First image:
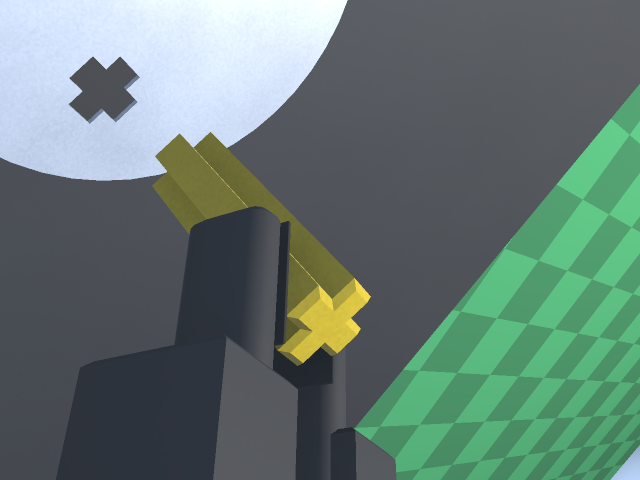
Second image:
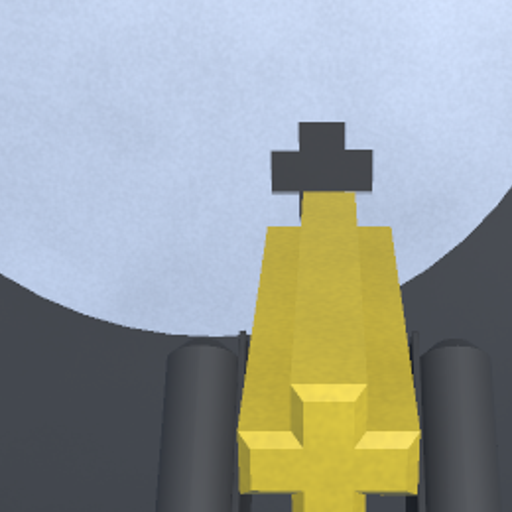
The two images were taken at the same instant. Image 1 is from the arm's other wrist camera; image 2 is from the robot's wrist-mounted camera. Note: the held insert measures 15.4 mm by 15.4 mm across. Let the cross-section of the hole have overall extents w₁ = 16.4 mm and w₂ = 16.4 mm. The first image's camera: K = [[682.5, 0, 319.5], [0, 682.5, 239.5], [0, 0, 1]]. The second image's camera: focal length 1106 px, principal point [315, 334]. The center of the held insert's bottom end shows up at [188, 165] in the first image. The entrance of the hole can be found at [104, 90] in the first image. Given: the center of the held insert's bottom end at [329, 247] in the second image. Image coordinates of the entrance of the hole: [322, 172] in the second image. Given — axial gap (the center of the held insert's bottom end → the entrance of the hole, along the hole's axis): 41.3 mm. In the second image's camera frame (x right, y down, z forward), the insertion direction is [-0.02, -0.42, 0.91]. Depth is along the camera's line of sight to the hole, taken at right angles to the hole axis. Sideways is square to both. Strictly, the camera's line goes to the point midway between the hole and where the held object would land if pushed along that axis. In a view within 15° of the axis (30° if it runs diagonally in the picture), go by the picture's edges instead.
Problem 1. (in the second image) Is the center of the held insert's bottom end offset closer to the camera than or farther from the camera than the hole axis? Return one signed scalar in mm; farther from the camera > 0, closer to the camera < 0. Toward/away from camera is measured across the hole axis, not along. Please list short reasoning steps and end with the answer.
The second image: tip at [329, 247], hole at [322, 172]
The first image: tip at [188, 165], hole at [104, 90]
Let g be the gap along the axis, d the offset away from the second image's camera, and s the offset to the right in the second image
s ≈ 0.0 mm
In the second image it looks 9.4 mm out along the axis: 0.29 g + 0.96 d = 9.4
In the first image it looks 20.6 mm out along the axis: 0.51 g + 0.13 d + 0.85 s = 20.6
Solving: g = 41.1 mm, d = -2.6 mm
=> -2.6
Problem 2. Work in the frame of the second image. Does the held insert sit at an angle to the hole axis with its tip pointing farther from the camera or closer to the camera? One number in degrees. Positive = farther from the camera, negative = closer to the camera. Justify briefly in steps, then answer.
Tip at [329, 247]
50 mm back along its center line: [328, 460]
If it were straight, that would be at [348, 452]
The difference has a component of 5.8 px farther from the camera
At about 10.03 px/mm, that's 5.8 / 10.03 = 0.6 mm
Its rear end leans asin(0.6 / 50) = 1° that way, so its tip points closer to the camera
=> -1
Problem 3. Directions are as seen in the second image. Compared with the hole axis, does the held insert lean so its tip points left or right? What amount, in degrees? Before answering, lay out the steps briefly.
Tip at [329, 247]
50 mm back along its center line: [328, 460]
If it were straight, that would be at [348, 452]
The difference has a component of 20.7 px left
At about 11.67 px/mm, that's 20.7 / 11.67 = 1.8 mm
Its rear end leans asin(1.8 / 50) = 2° that way, so its tip points right
=> Right, 2 deg
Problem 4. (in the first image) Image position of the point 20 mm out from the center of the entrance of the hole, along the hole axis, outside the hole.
[137, 127]
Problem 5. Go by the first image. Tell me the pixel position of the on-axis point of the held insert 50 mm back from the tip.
[323, 320]
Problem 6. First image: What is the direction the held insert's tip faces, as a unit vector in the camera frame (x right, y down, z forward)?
[-0.53, -0.54, 0.66]
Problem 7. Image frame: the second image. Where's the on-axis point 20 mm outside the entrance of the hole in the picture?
[325, 212]
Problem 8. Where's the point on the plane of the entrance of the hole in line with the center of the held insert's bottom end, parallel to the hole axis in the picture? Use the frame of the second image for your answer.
[320, 156]
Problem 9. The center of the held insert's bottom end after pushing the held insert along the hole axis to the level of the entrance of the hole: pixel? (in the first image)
[112, 82]
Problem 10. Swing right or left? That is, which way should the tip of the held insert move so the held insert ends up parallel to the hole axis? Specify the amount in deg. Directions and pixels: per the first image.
Left, 1 deg
